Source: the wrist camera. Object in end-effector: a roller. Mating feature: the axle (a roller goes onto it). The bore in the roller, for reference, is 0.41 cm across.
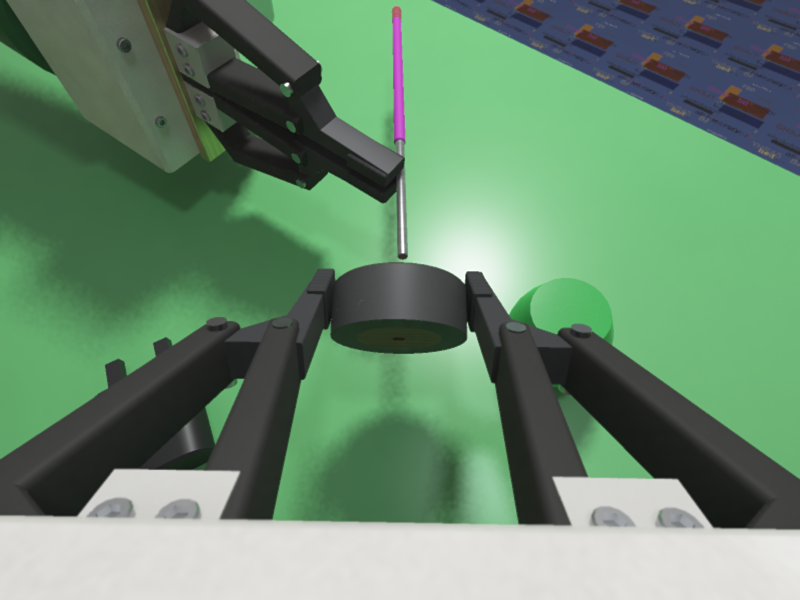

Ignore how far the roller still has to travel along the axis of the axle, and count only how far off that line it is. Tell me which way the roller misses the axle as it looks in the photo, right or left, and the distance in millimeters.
Left, 1 millimeter

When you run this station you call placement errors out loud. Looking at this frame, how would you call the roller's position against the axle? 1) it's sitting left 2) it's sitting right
1

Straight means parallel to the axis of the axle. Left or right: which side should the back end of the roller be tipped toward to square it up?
Right

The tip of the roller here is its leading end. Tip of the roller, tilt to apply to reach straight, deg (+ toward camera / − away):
-11°

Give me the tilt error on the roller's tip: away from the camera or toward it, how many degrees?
Toward the camera, 11°
